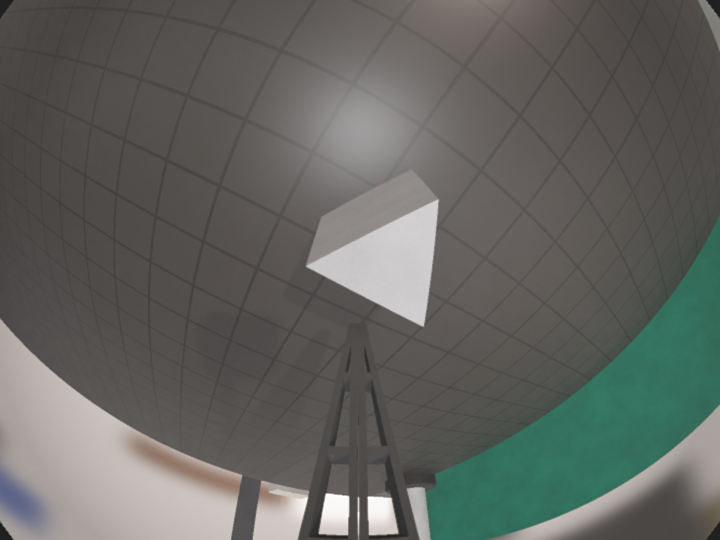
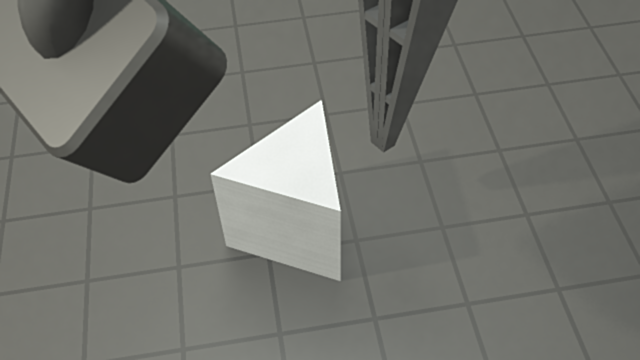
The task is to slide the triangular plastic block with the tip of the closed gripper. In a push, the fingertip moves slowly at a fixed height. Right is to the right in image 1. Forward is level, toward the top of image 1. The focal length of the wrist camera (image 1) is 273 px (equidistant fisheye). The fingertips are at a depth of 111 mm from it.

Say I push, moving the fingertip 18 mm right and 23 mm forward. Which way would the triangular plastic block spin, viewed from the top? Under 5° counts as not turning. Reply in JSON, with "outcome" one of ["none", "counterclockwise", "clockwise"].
{"outcome": "counterclockwise"}

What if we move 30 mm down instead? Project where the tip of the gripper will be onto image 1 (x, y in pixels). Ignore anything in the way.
[357, 285]

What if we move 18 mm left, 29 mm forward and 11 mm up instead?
[301, 287]

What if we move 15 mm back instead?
[357, 351]

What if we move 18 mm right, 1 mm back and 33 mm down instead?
[392, 282]

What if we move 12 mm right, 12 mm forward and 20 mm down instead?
[383, 275]

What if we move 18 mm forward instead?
[357, 292]

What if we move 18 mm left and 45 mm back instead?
[324, 386]
